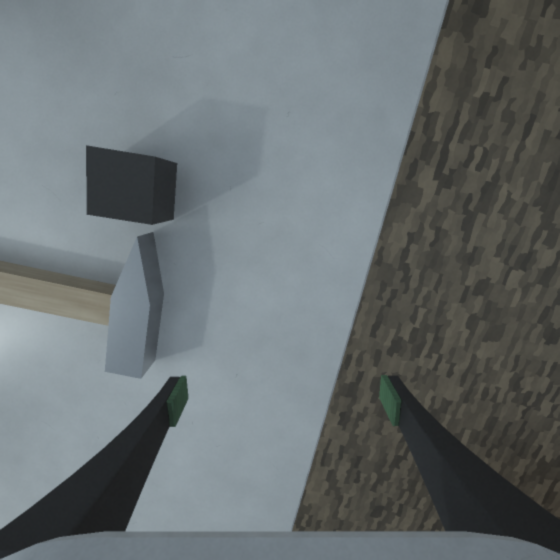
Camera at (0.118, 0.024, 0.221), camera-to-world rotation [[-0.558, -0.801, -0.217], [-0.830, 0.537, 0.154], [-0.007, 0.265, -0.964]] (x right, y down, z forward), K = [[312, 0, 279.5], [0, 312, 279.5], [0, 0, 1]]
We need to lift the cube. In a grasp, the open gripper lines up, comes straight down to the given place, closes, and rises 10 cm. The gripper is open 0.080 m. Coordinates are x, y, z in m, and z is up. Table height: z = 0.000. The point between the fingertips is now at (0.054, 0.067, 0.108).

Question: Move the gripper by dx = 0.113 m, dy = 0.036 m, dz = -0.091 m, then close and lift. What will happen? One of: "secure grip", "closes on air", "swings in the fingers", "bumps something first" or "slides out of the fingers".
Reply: secure grip

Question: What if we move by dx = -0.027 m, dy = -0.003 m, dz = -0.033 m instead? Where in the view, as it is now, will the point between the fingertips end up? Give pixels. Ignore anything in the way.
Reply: (316, 384)

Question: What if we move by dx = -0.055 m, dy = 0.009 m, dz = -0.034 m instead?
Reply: (324, 428)
